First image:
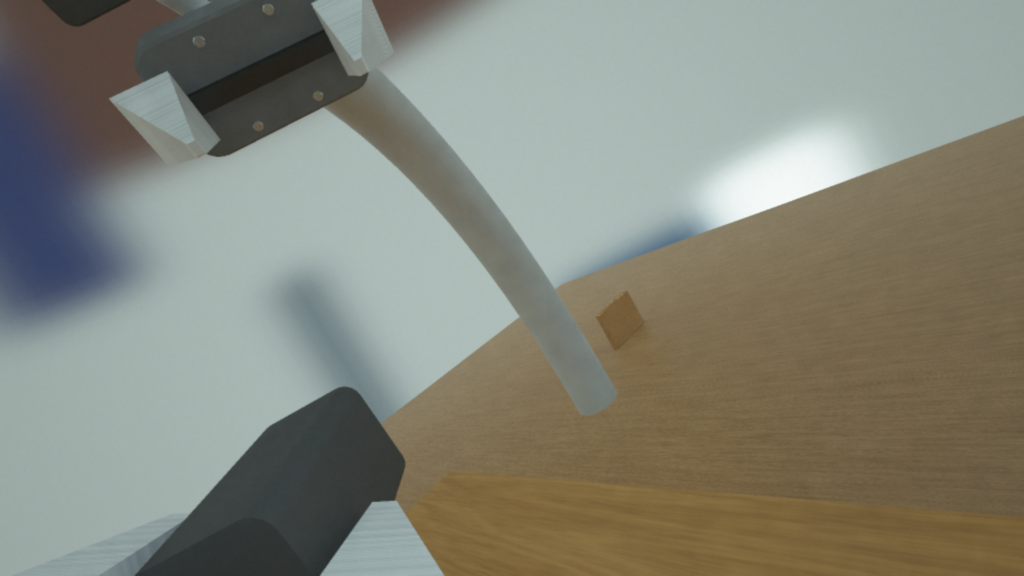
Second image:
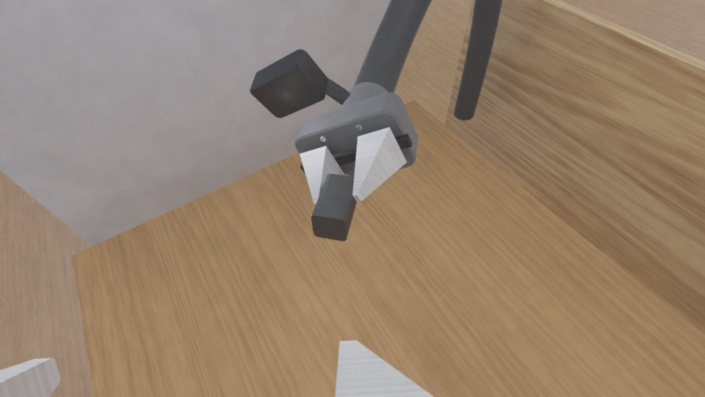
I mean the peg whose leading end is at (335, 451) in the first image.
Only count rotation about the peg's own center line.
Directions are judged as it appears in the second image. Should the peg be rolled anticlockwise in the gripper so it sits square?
yes
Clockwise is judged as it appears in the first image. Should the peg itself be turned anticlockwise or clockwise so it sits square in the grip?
clockwise
